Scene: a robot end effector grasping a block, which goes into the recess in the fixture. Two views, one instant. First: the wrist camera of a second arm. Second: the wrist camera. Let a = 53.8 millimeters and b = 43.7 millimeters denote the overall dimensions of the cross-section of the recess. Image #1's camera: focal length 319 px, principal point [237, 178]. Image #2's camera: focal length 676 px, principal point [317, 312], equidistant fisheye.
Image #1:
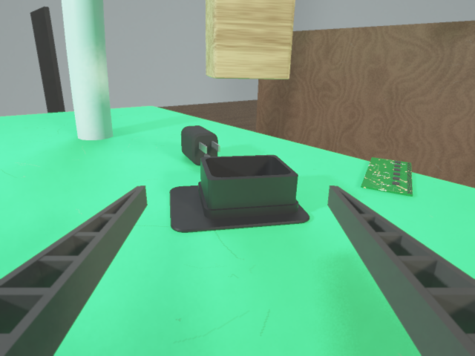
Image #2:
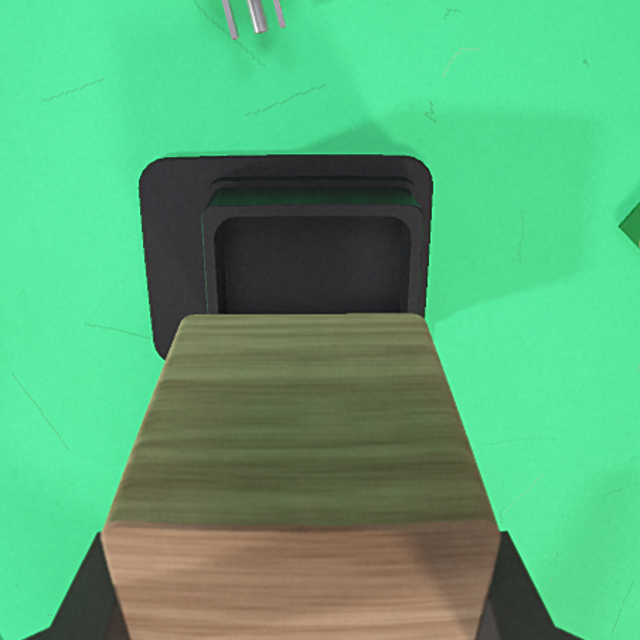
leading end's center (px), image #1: [245, 77]
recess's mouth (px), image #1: [246, 165]
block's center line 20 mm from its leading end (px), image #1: [246, 43]
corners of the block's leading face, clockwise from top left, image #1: [206, 75], [271, 76], [289, 79], [213, 78]
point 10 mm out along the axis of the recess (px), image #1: [246, 151]
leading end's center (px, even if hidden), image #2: [303, 398]
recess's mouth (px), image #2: [312, 291]
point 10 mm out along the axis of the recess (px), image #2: [313, 305]
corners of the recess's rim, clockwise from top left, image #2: [212, 217], [412, 216], [404, 359], [221, 360]
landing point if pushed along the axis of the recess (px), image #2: [304, 286]
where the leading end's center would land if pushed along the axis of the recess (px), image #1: [242, 164]
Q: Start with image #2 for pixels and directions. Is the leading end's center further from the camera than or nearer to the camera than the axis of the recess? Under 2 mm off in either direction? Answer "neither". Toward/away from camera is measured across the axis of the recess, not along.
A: neither
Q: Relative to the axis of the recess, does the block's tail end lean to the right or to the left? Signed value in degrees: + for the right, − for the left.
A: 0
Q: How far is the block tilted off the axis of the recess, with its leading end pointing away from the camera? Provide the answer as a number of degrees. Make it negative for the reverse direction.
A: 0
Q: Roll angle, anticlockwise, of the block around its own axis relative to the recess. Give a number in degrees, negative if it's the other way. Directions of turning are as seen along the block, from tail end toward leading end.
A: 0
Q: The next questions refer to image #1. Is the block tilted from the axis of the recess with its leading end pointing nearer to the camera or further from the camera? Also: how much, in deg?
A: 0°
